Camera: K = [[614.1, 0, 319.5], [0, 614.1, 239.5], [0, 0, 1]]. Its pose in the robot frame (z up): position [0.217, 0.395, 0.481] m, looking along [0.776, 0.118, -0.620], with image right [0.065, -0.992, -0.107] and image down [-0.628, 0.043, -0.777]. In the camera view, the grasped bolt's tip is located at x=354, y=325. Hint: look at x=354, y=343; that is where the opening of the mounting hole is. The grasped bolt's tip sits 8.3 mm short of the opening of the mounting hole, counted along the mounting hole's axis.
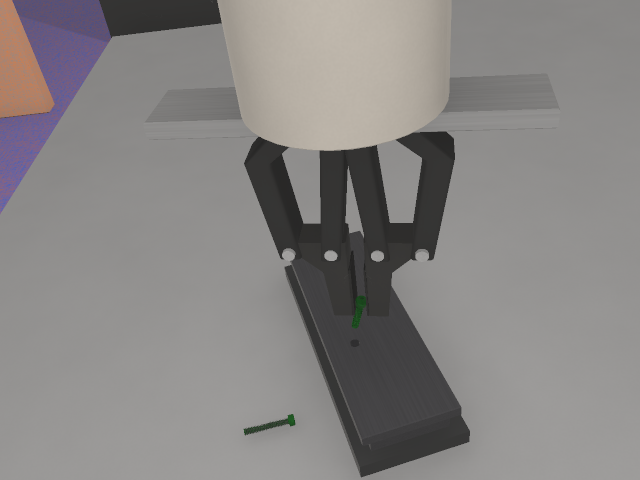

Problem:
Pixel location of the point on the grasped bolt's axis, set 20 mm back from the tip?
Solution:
x=361, y=301
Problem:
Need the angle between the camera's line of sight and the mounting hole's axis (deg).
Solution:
42°
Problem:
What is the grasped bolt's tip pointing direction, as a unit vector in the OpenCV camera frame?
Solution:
[-0.08, 0.58, 0.81]
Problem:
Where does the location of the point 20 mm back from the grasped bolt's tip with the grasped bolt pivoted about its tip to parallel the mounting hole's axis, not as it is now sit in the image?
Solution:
x=351, y=290
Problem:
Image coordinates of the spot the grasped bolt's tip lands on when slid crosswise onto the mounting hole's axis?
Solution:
x=353, y=329
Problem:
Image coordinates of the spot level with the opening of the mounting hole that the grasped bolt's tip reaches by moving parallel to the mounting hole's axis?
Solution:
x=356, y=339
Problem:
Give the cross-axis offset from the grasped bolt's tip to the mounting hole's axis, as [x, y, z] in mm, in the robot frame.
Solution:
[-2.1, 0.6, 0.0]
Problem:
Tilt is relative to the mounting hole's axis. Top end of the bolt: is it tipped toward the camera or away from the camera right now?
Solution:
toward
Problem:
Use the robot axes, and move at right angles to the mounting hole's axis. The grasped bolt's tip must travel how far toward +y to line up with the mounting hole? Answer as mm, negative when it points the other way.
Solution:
1
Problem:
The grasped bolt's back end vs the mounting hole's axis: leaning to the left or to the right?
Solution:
right
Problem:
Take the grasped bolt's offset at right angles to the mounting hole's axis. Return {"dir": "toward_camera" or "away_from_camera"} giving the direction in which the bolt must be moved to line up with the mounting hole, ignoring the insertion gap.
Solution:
{"dir": "toward_camera"}
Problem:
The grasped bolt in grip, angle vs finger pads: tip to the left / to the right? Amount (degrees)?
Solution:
left, 12°
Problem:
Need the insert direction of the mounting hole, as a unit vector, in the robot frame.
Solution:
[0.00, 0.00, -1.00]
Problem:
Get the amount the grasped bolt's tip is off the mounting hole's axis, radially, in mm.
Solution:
2 mm
